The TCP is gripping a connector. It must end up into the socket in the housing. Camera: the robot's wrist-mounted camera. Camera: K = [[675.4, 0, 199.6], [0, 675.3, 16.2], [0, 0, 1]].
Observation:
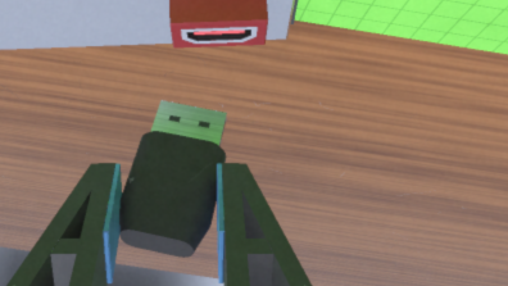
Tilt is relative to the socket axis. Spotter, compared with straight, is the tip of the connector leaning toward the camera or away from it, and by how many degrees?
Away from the camera, 18°
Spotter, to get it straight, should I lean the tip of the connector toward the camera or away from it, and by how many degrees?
Toward the camera, 18°
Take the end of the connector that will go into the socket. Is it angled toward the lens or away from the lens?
Away from the lens
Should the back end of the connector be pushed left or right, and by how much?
Right, 13°
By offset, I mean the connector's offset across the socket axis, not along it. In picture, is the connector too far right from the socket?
No
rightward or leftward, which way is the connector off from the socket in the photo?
leftward
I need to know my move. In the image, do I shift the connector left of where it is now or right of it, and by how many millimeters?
Right of it, 6 mm
